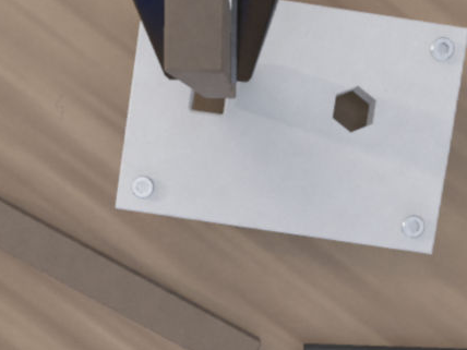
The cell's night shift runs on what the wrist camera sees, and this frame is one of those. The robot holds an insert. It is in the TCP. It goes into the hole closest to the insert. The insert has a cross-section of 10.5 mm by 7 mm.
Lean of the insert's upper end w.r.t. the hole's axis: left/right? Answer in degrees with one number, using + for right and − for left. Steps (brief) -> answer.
Leading end at [220, 73]
50 mm back along its center line: [208, 51]
If it were straight, that would be at [220, 23]
The difference has a component of 11.6 px left
At about 6.61 px/mm, that's 11.6 / 6.61 = 1.8 mm
Its upper end leans asin(1.8 / 50) = 2° that way, so its leading end points right
Answer: -2
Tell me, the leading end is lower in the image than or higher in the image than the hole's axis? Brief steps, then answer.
Leading end at [220, 73], hole at [210, 87]
Gap along the axis ≈ 3.4 mm
Pushed straight in, it lands at [220, 75]
Its miss has a component of 12.0 px up in the image
Scale that way ≈ 4.63 px/mm
Offset = 12.0 / 4.63 = 2.6 mm
Answer: Higher
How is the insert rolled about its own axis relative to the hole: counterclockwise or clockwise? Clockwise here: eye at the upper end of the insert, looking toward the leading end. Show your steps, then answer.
Across its leading end, its midline runs from [206, 73] to [234, 73]
Matched to the hole, that would run from [206, 71] to [234, 75]
So it's rolled about 7° counterclockwise
Answer: Counterclockwise
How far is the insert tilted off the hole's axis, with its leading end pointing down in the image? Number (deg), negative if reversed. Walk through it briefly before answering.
Leading end at [220, 73]
50 mm back along its center line: [208, 51]
If it were straight, that would be at [220, 23]
The difference has a component of 27.1 px down in the image
At about 6.72 px/mm, that's 27.1 / 6.72 = 4.0 mm
Its upper end leans asin(4.0 / 50) = 5° that way, so its leading end points up in the image
Answer: -5
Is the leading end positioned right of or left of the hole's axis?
Right
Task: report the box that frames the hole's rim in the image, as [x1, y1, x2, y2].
[190, 60, 230, 114]
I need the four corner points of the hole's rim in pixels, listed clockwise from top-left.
[197, 60], [230, 65], [223, 114], [190, 109]
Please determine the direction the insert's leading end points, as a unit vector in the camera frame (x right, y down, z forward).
[0.02, -0.16, 0.99]
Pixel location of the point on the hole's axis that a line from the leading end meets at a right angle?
[210, 85]
